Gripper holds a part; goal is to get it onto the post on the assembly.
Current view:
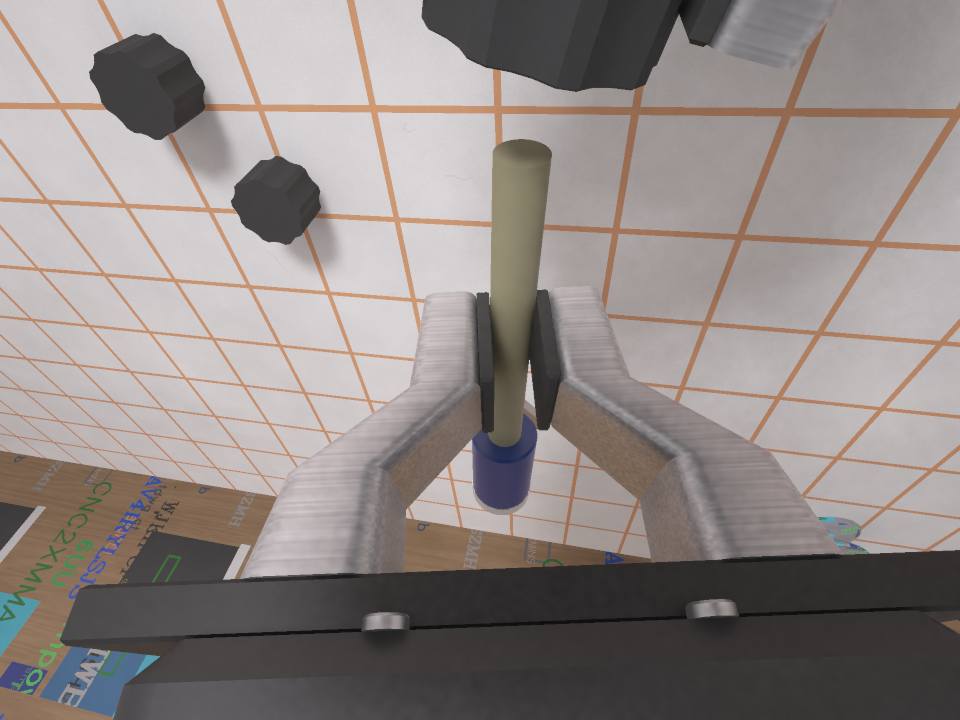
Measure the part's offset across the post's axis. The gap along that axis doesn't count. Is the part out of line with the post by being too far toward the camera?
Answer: No
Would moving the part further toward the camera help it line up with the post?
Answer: Yes
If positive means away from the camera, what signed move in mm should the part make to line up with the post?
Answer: -0.7 mm
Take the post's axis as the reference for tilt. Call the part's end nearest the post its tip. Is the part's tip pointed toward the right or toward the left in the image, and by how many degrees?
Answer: Toward the left, 11.2°
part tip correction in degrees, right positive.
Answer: 11.2
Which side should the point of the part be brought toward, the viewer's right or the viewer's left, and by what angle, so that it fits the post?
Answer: The viewer's right, 11.2°
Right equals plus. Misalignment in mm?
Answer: 1.2 mm
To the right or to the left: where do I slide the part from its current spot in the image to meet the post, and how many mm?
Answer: To the left, 1.2 mm
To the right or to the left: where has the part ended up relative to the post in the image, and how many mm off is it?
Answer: To the right, 1.2 mm
